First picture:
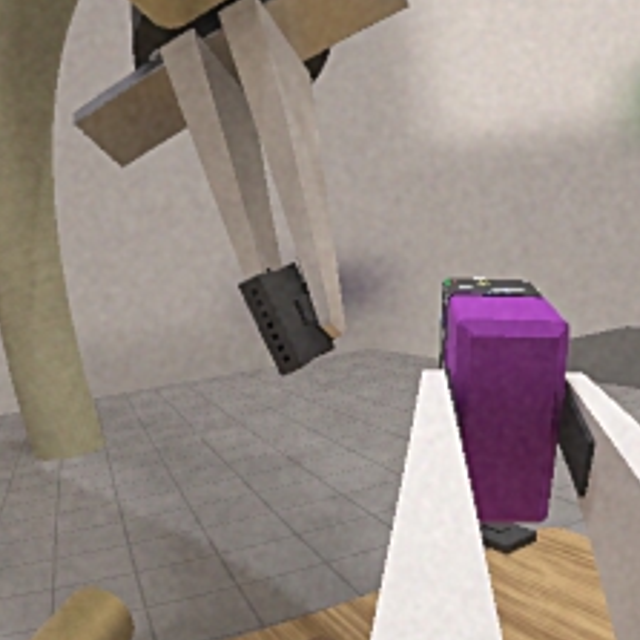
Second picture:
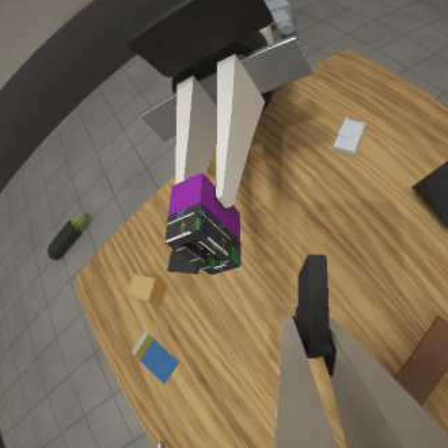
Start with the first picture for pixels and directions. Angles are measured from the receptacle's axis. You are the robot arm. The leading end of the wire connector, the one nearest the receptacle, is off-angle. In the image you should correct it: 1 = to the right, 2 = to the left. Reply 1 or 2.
1
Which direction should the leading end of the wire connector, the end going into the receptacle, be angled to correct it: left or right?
right
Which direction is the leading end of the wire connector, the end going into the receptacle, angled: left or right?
left
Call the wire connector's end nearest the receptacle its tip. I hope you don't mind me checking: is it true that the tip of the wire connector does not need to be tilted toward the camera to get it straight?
Yes
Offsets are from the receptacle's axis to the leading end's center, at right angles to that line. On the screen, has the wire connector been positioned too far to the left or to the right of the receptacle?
It has been positioned too far to the left.
